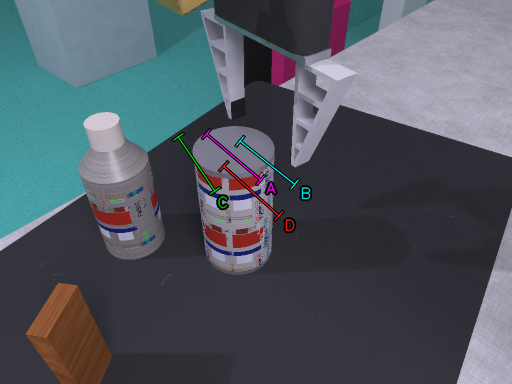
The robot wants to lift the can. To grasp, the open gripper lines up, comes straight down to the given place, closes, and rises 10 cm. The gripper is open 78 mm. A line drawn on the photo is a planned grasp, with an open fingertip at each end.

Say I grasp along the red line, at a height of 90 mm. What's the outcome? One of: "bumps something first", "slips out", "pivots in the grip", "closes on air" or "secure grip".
bumps something first
